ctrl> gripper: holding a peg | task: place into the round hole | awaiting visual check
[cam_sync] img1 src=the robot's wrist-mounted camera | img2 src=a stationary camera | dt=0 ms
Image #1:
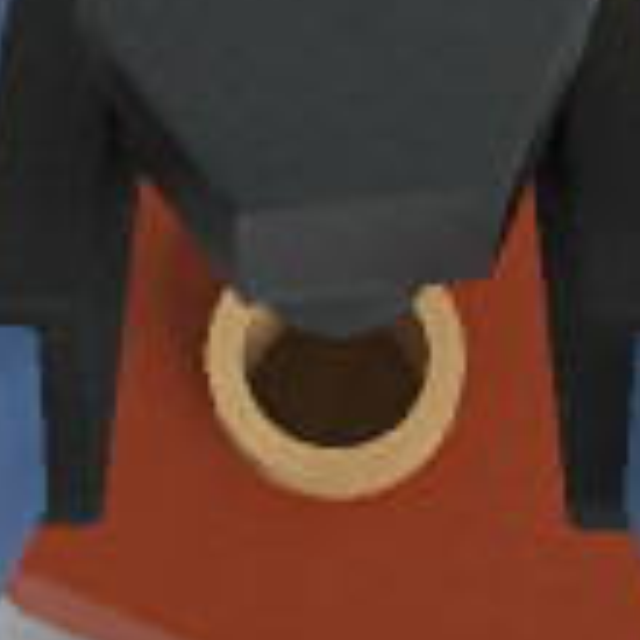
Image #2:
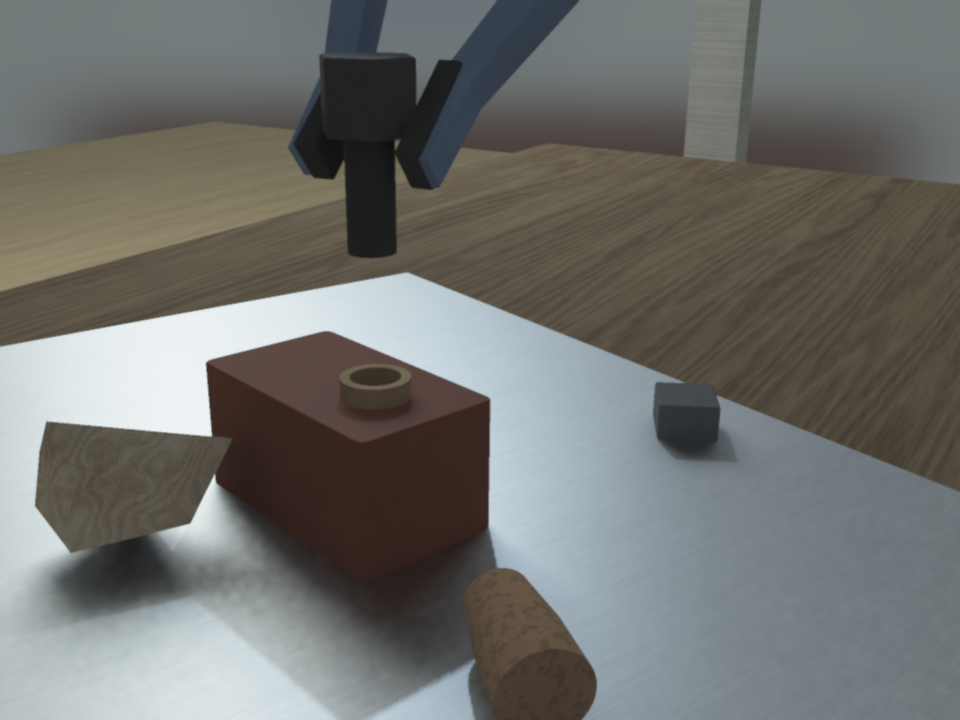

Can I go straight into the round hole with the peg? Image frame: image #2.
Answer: Yes. It's lined up and straight, so slide it straight in.
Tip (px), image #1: (337, 237)
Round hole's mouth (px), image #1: (335, 355)
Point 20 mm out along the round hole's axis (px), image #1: (337, 294)
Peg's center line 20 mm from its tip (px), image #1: (339, 150)
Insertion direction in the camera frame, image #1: [-0.01, 0.33, 0.94]
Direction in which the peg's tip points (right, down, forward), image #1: [-0.01, 0.33, 0.94]
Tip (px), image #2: (372, 252)
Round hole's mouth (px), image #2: (375, 376)
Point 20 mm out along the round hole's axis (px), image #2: (373, 307)
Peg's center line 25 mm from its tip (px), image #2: (369, 158)
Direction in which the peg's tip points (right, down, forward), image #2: [-0.01, 0.94, 0.34]
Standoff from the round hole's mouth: 35.6 mm
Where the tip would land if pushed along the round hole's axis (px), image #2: (375, 376)
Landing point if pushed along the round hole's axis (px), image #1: (335, 354)
